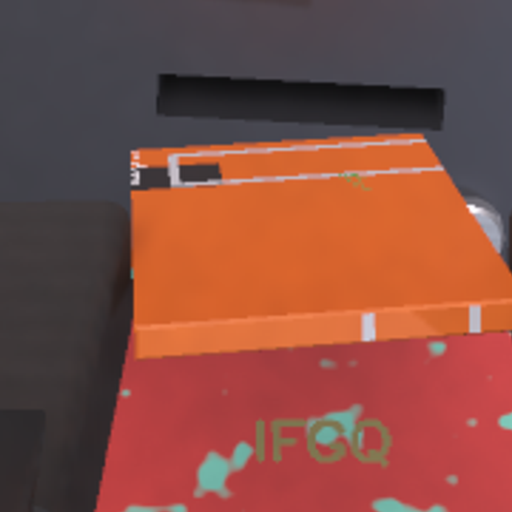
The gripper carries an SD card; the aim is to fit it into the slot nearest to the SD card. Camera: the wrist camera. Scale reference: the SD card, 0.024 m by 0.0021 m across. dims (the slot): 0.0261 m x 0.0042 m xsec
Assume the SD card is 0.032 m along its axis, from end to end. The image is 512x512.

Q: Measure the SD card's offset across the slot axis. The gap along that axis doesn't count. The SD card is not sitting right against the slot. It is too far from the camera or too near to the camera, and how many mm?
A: Too near to the camera, by 1 mm.
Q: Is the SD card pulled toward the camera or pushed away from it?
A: pulled
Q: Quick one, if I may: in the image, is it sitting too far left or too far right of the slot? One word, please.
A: left
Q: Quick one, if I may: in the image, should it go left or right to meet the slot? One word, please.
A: right
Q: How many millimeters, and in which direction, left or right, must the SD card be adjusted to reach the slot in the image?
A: 2 mm, right
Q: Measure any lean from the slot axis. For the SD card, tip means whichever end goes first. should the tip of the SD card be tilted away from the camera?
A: no
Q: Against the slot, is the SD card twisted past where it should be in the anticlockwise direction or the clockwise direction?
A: anticlockwise
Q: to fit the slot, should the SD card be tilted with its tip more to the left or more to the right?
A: right
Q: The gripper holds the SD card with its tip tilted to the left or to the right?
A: The tip is tilted to the left.
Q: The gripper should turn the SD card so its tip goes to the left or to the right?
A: So the tip goes to the right.
